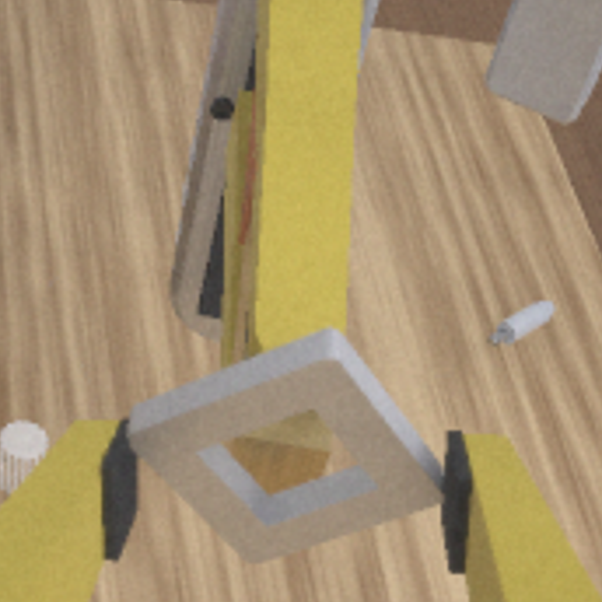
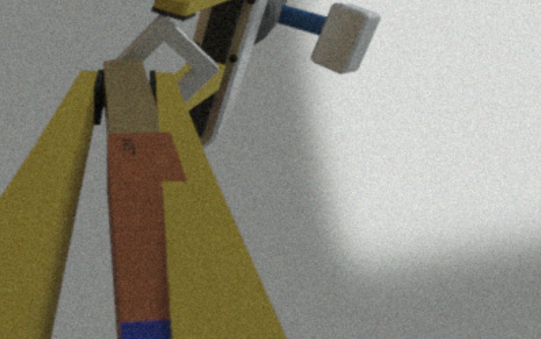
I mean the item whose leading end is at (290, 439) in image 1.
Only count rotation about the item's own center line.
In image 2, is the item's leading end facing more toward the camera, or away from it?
toward

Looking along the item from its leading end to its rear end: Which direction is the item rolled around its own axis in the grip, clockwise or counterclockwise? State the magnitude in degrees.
clockwise, 31 degrees
